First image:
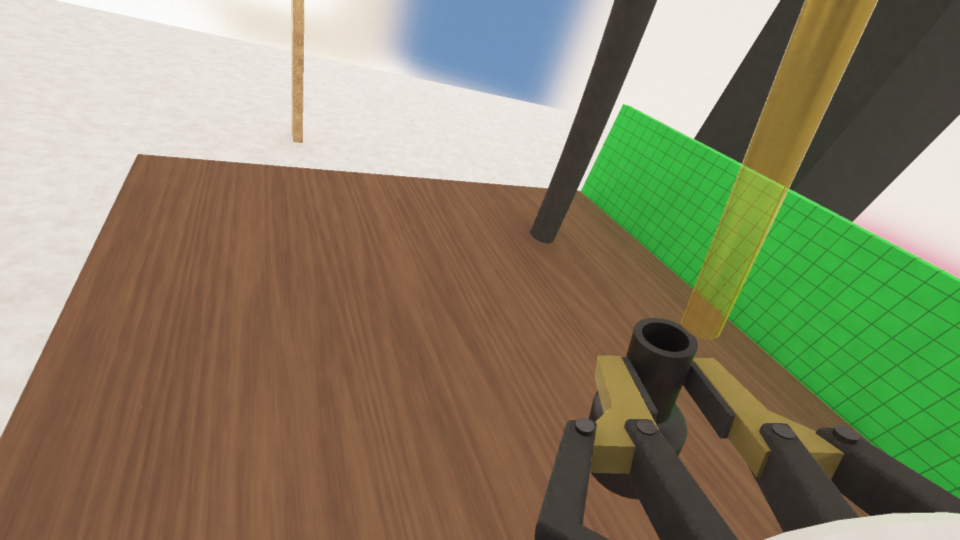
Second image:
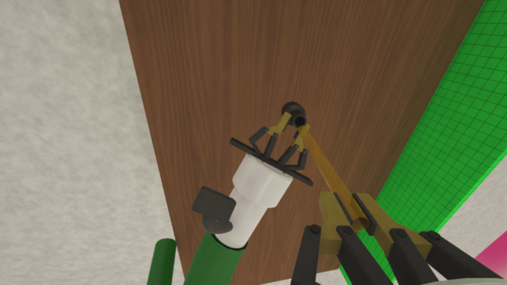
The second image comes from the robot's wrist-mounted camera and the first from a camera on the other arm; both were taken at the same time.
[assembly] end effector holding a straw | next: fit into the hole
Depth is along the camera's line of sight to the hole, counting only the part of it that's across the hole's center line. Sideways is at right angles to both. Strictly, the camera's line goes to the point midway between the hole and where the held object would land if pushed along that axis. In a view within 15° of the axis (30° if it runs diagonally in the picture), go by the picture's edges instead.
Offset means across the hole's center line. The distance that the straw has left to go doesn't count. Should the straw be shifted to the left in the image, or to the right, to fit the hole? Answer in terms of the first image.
It should be shifted to the left.

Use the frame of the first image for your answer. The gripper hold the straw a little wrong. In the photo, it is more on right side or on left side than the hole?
Right side

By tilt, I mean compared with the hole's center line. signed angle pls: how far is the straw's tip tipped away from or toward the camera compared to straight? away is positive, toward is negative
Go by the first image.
+2°

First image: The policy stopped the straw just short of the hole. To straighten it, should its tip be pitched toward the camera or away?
Its tip should be pitched toward the camera.

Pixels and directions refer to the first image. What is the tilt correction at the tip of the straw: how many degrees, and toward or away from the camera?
2° toward the camera

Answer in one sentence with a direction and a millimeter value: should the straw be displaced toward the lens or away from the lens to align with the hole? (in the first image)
It should be displaced 2.1 mm away from the lens.

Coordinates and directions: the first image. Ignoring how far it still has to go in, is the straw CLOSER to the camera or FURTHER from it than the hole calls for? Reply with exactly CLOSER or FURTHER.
CLOSER
